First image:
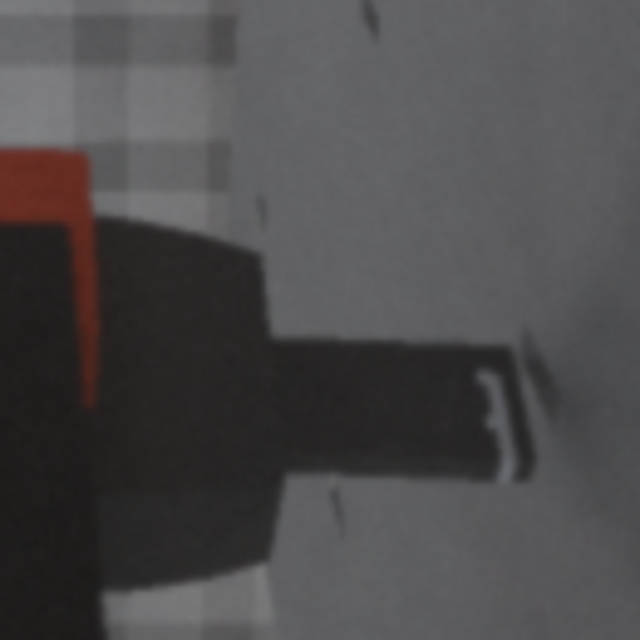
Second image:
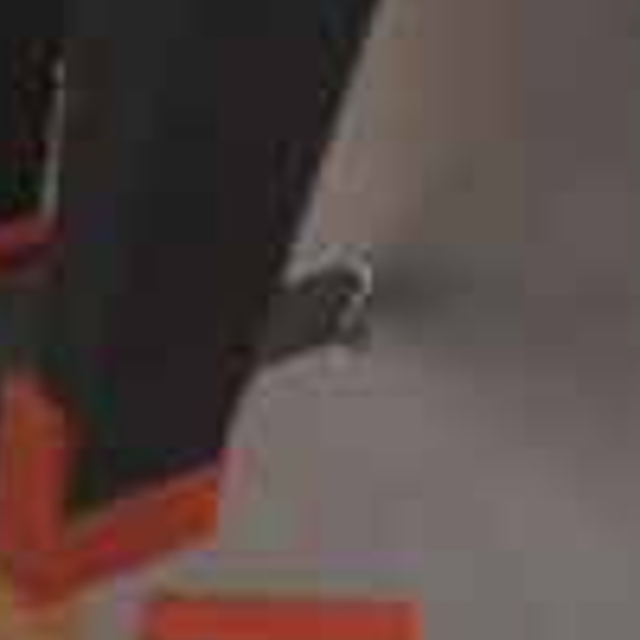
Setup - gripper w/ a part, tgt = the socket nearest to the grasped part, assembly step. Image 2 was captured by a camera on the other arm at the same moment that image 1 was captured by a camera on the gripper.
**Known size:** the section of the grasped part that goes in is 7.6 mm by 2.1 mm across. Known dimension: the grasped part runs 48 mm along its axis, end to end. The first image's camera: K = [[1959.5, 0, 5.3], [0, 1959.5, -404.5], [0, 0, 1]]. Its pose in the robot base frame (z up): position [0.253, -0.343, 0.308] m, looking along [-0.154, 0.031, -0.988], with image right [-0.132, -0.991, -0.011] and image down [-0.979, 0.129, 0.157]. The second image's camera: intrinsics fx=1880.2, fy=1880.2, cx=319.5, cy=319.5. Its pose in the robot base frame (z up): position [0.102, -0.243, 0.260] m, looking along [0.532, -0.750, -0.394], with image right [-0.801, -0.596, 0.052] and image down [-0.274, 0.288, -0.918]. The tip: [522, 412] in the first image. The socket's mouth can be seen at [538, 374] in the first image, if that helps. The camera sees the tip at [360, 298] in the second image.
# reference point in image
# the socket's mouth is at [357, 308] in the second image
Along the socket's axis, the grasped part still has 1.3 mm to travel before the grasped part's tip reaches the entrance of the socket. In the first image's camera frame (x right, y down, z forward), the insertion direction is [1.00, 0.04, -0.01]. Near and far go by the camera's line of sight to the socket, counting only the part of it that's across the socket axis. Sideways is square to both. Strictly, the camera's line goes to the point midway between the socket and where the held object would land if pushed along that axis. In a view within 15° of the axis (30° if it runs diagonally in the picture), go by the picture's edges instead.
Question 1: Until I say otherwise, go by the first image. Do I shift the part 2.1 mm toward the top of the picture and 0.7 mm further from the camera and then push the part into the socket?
Not yet. Turn the part 25° anticlockwise, as seen from its back end. Then make that move, and slide it straight in.

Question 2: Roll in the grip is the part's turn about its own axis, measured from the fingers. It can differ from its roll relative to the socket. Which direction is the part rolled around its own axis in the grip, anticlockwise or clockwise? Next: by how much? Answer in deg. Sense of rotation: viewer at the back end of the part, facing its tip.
clockwise, 15°
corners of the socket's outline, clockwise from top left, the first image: [523, 318], [558, 392], [555, 435], [519, 358]
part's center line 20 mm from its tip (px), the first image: [184, 399]
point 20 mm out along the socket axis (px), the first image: [205, 362]
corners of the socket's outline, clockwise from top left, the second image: [349, 258], [372, 268], [365, 357], [344, 346]
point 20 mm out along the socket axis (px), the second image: [176, 367]
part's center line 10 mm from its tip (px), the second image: [272, 327]
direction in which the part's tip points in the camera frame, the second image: [0.72, -0.24, 0.65]
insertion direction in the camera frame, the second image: [0.72, -0.24, 0.65]
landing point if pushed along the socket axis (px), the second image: [371, 294]
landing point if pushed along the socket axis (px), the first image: [544, 413]

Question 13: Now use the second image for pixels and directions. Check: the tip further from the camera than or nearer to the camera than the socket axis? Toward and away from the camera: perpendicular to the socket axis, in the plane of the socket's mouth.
nearer
